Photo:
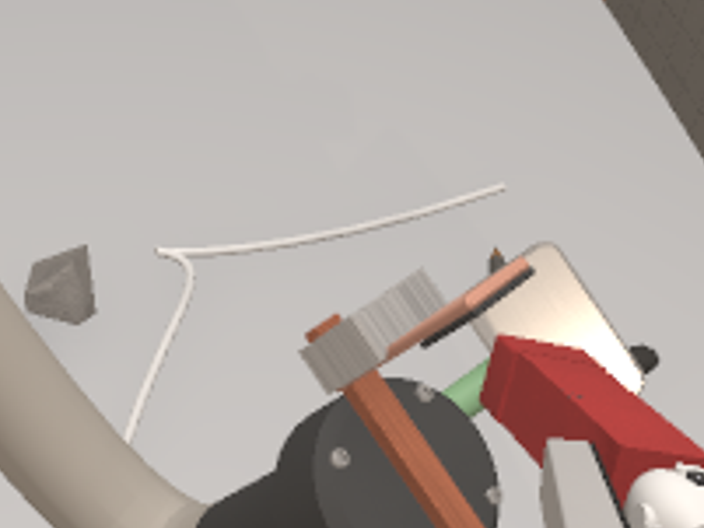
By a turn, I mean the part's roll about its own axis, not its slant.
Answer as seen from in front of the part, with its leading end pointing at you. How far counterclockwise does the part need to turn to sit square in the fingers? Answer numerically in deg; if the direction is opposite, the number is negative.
-10

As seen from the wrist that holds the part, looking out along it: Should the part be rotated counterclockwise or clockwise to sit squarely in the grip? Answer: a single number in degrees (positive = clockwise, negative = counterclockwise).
-10

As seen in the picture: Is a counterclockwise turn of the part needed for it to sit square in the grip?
Yes

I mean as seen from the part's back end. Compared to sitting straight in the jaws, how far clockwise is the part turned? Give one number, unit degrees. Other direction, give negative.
10
